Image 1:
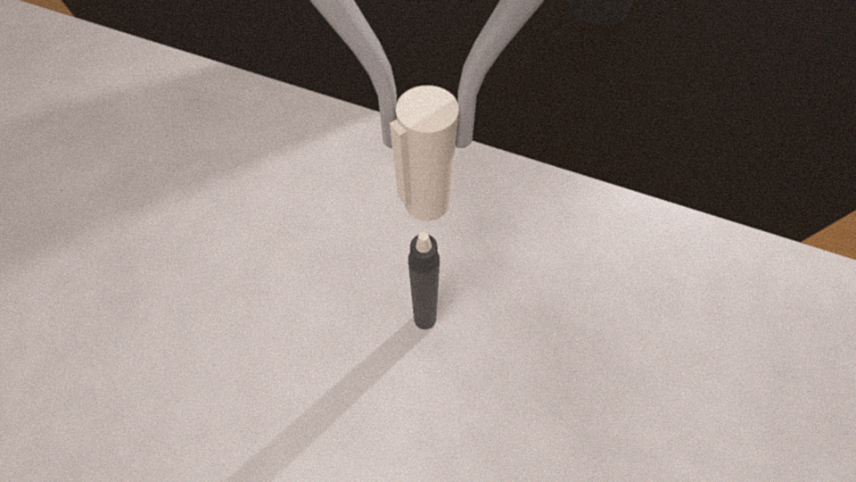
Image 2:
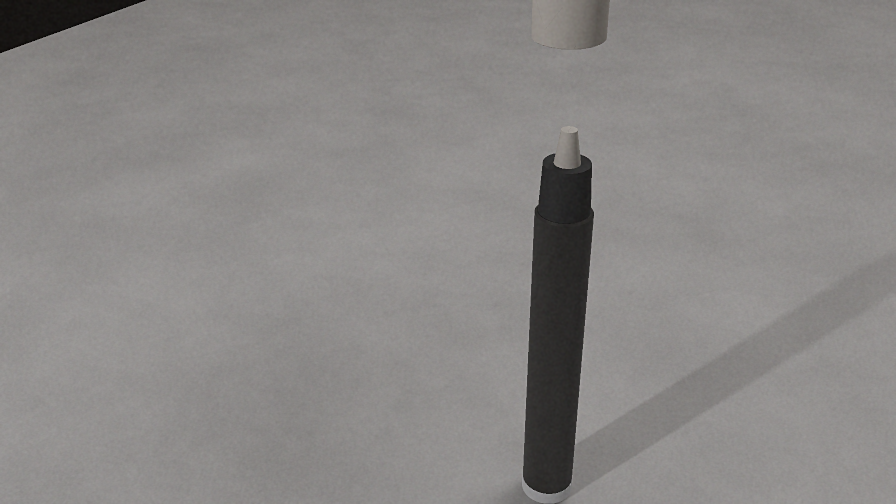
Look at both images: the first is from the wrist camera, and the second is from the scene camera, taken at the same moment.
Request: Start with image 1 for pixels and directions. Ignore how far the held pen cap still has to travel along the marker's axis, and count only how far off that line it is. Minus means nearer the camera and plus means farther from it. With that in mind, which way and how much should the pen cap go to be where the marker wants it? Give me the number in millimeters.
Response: -2.1 mm
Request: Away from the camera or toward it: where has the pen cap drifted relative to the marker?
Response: Away from it
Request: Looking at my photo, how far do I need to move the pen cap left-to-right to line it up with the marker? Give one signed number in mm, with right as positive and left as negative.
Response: -1.7 mm
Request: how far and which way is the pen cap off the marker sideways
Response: 1.7 mm right
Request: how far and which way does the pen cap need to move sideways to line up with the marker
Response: 1.7 mm left
